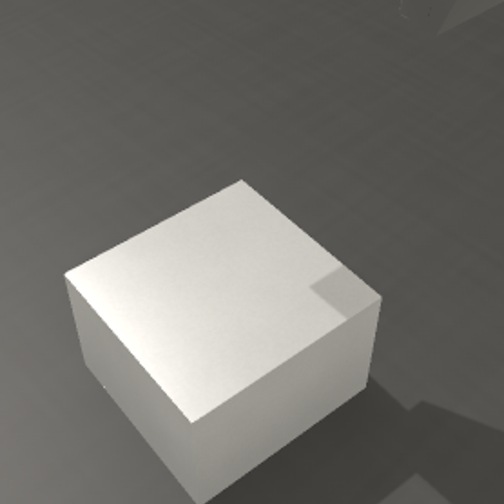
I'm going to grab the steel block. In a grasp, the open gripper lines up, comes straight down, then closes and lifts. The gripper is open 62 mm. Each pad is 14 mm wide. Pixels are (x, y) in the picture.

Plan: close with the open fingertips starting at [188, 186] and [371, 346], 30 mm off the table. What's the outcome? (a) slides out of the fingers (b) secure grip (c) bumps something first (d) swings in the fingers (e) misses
b
